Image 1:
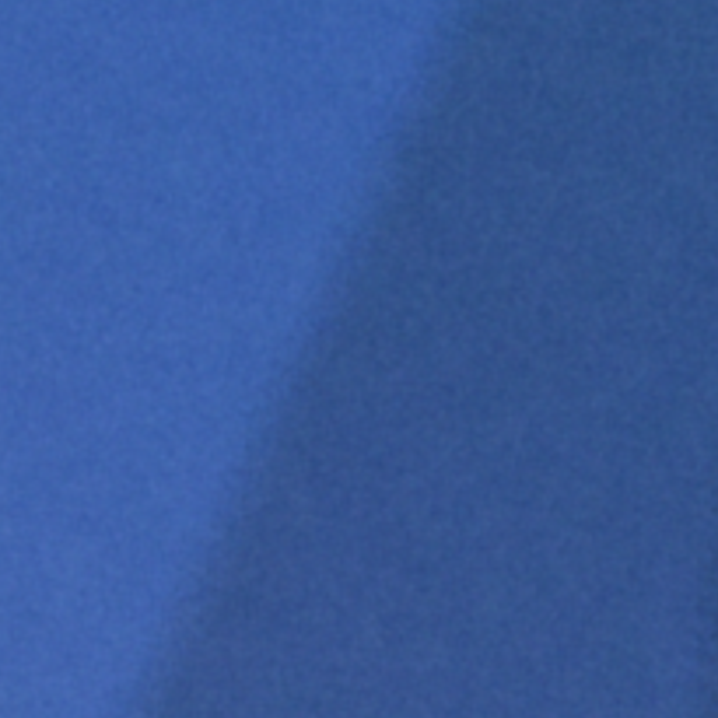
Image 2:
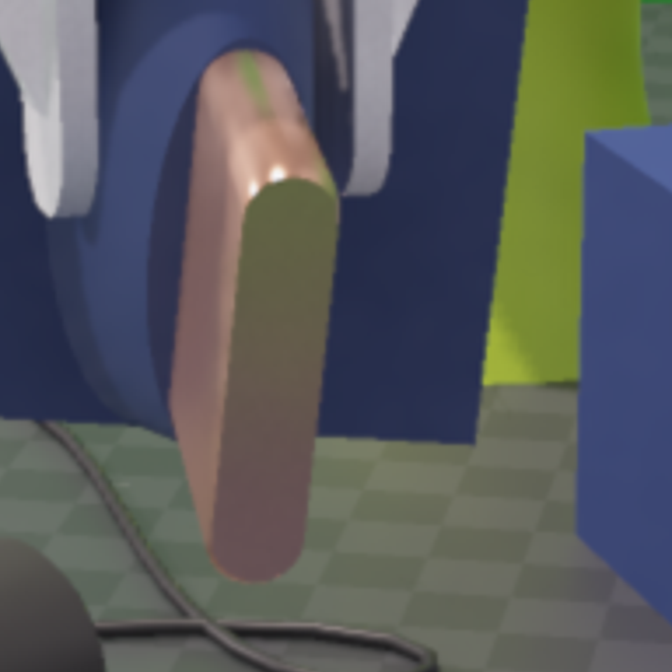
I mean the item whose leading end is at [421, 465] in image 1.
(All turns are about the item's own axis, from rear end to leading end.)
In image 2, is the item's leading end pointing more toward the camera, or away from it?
toward
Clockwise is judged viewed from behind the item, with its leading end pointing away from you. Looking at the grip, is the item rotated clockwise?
no
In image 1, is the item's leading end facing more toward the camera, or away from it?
away
